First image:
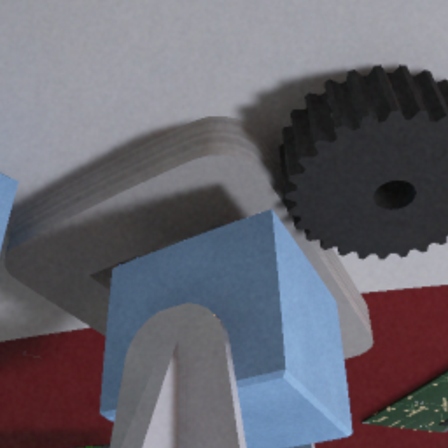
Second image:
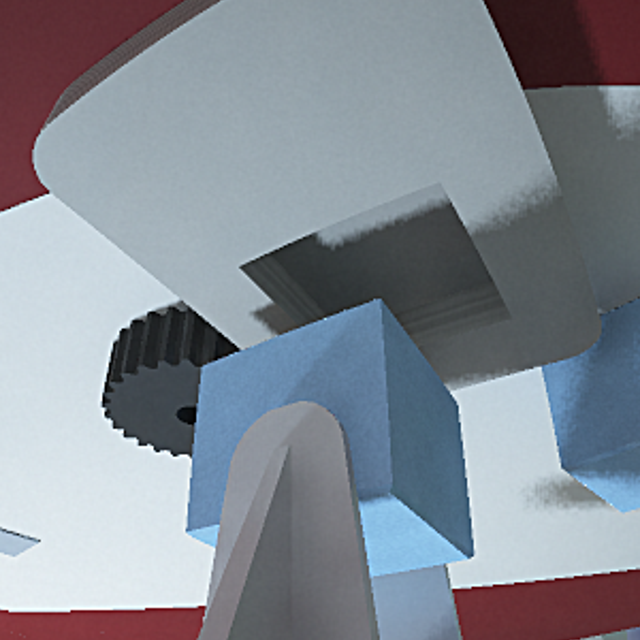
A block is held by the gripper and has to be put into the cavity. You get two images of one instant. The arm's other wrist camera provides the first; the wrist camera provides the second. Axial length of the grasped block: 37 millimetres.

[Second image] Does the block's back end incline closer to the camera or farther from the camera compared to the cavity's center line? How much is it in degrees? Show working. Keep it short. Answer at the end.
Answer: If it were straight, the block would be seen about 56° from end-on
It's seen about 56° from end-on
Its back end leans 56 - 56 = 0°
Answer: 0°
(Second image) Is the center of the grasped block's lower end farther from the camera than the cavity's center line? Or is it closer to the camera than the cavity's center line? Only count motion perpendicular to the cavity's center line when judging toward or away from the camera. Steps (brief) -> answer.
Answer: The second image: leading end at (336, 380), cavity at (384, 291)
The first image: leading end at (230, 281), cavity at (193, 288)
Let g be the gap along the axis, d the offset away from the second image's camera, and s the offset to the right in the second image
s ≈ -10.5 mm
In the second image it looks 18.0 mm out along the axis: 0.74 g + 0.67 d + 0.04 s = 18.0
In the first image it looks -1.8 mm out along the axis: 0.83 g - 0.55 d + 0.06 s = -1.8
Solving: g = 9.7 mm, d = 16.8 mm
Answer: farther
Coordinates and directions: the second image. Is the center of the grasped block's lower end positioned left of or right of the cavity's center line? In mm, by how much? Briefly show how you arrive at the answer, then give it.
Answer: Leading end at (336, 380), cavity at (384, 291)
Gap along the axis ≈ 9.7 mm
Pushed straight in, it lands at (335, 344)
Its miss has a component of 50.7 px left
Scale that way ≈ 4.82 px/mm
Offset = 50.7 / 4.82 = 10.5 mm
Answer: left, 10.5 mm
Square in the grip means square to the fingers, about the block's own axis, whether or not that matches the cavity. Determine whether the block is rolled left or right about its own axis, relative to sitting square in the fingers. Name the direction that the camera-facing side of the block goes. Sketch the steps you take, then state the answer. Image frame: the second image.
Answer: Across its leading end, its midline runs from (262, 405) to (419, 354)
Square in the fingers, that would run from (260, 404) to (420, 355)
So it's rolled about 2° left
Answer: left
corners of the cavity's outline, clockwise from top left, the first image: (89, 275), (222, 222), (290, 302), (173, 336)
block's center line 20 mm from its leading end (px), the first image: (232, 355)
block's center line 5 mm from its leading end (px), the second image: (336, 400)
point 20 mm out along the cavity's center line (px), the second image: (390, 373)
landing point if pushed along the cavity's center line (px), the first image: (229, 249)
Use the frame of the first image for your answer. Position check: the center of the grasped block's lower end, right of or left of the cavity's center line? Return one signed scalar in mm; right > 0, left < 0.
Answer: +9.4
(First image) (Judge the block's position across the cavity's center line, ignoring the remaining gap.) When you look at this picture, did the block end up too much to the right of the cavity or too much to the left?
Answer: right
